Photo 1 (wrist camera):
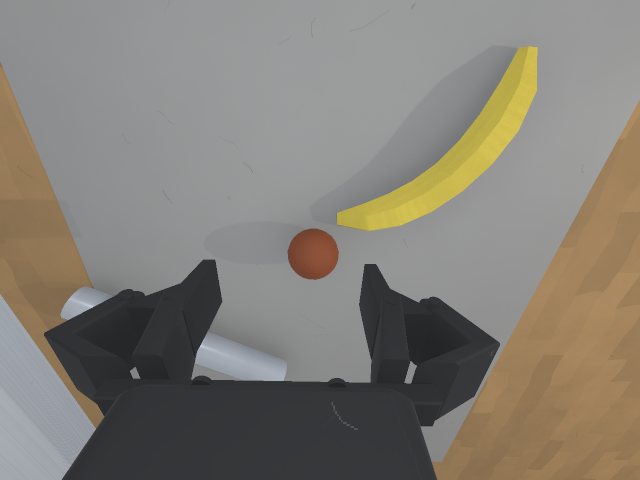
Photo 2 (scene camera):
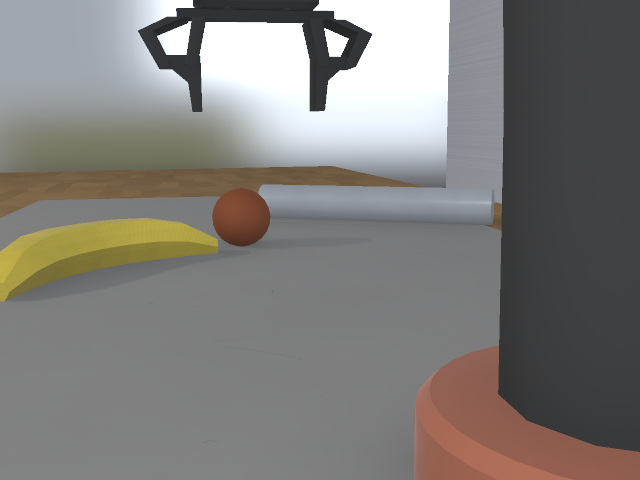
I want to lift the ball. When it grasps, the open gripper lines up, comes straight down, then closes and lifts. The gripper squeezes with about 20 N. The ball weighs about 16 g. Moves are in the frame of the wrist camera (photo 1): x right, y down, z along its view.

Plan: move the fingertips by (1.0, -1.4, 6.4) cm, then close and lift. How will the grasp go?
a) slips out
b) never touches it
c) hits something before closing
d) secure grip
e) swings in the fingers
d

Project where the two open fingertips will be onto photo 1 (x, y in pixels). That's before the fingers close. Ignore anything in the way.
(267, 247) and (360, 250)

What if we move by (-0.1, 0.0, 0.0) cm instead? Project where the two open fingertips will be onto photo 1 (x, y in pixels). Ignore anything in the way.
(216, 281) and (359, 285)

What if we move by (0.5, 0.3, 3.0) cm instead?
(247, 278) and (361, 281)

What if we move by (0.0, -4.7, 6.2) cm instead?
(253, 200) and (347, 204)

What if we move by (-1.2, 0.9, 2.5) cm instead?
(213, 290) and (332, 293)

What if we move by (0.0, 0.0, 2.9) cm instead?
(238, 273) and (353, 276)

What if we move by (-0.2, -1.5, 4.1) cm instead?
(240, 246) and (347, 249)

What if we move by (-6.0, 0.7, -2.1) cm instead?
(39, 309) and (214, 313)

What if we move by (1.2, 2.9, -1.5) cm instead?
(235, 358) and (396, 361)
